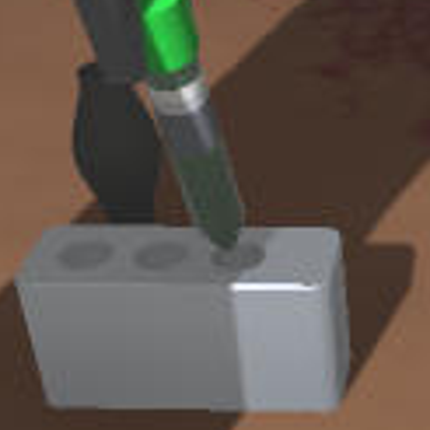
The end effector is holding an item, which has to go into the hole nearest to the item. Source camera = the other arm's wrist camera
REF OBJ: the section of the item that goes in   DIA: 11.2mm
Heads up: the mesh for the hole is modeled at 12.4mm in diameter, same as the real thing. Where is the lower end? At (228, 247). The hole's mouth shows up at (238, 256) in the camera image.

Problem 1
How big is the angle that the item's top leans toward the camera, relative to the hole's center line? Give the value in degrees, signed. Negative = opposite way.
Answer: 21

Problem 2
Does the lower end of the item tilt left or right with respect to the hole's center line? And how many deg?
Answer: right, 6°

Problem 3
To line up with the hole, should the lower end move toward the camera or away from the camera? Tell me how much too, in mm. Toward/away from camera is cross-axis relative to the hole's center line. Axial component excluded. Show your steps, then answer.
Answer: Lower end at (228, 247), hole at (238, 256)
Gap along the axis ≈ 0.7 mm
Pushed straight in, it lands at (228, 249)
Its miss has a component of 7.8 px away from the camera
Scale that way ≈ 2.27 px/mm
Offset = 7.8 / 2.27 = 3.4 mm
Answer: toward, 3.4 mm

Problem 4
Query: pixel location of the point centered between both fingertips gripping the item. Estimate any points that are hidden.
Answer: (149, 54)

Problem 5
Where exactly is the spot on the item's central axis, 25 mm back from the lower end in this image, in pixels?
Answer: (205, 175)

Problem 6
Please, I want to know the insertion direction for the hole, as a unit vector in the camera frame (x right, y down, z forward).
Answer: [0.01, 0.81, 0.58]

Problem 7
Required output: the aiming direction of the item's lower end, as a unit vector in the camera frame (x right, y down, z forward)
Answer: [0.03, 0.54, 0.84]

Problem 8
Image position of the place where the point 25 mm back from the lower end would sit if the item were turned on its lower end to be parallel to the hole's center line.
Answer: (214, 147)

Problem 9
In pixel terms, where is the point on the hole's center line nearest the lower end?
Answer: (238, 253)
